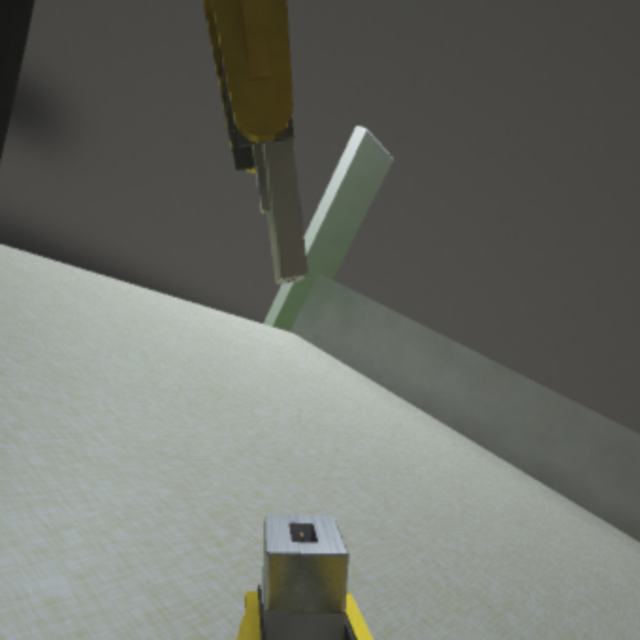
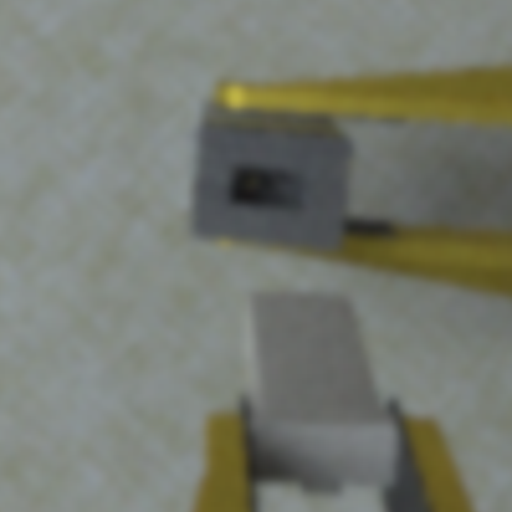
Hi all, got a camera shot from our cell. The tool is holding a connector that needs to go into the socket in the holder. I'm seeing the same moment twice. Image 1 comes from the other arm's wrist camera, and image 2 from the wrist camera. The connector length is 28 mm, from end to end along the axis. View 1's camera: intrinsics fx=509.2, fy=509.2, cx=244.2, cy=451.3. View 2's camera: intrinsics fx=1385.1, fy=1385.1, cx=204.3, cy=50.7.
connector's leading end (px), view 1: (291, 280)
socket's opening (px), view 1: (302, 532)
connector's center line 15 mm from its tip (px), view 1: (281, 194)
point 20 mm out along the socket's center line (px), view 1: (306, 439)
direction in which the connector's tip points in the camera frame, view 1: [0.15, 0.96, 0.23]
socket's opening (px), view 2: (270, 188)
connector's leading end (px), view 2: (296, 314)
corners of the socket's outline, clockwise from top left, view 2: (233, 165), (312, 172), (308, 211), (229, 204)
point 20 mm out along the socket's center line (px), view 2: (281, 216)
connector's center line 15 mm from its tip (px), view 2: (309, 382)
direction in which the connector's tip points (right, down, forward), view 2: [-0.02, -0.23, 0.97]
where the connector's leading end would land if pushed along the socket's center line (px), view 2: (266, 216)
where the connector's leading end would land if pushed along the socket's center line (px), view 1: (283, 531)
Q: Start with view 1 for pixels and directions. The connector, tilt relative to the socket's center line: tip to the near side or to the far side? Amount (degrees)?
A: 1° to the far side
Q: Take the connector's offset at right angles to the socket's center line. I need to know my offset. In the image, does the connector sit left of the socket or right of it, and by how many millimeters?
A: Left of it, 4.0 mm
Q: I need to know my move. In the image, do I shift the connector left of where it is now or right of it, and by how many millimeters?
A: Right of it, 4.0 mm
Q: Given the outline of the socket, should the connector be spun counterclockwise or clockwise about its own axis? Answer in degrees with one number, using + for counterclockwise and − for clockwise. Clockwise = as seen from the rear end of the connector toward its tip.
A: -4
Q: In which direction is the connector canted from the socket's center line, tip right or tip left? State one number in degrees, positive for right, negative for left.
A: 9
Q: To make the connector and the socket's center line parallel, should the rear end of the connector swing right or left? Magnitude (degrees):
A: 9° right
